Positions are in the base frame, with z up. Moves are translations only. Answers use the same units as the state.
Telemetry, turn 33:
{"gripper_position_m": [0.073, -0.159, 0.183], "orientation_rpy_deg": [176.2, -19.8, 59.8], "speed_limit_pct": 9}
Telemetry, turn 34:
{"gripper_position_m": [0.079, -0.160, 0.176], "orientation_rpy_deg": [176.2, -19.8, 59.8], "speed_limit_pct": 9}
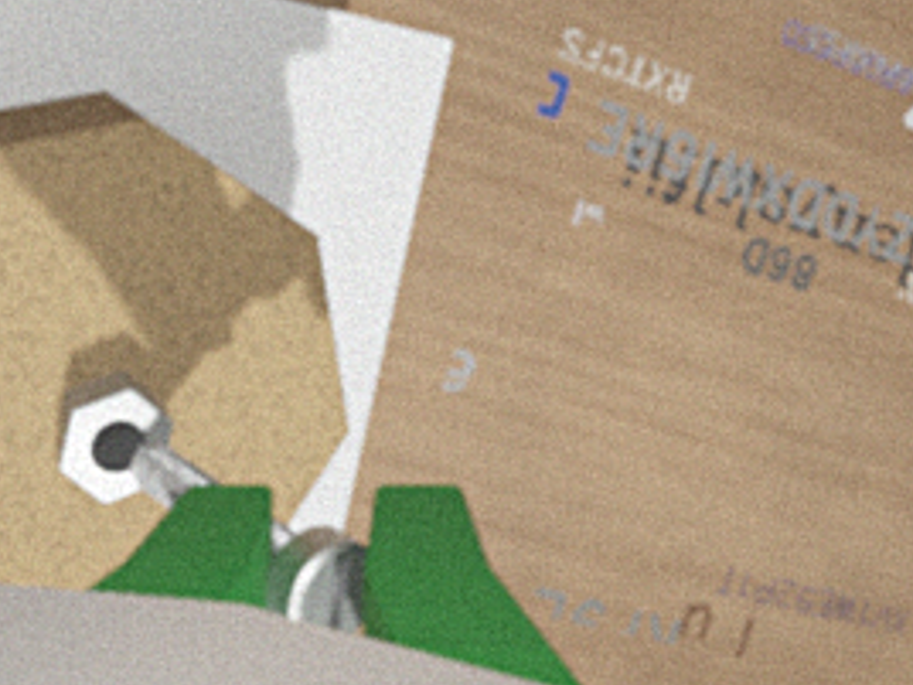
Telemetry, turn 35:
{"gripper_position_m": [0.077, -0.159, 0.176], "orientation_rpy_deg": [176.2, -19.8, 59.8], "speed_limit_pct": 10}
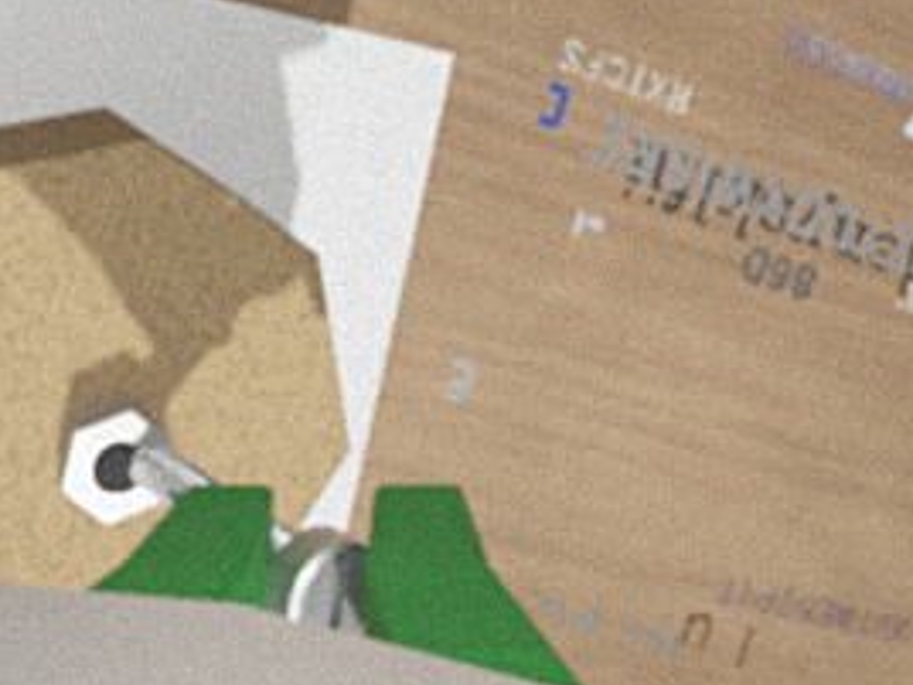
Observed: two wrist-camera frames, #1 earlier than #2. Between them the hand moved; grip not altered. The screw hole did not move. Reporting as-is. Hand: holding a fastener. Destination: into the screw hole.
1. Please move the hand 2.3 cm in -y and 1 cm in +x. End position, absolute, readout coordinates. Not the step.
[0.087, -0.182, 0.176]
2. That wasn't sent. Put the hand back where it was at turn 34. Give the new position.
[0.079, -0.160, 0.176]
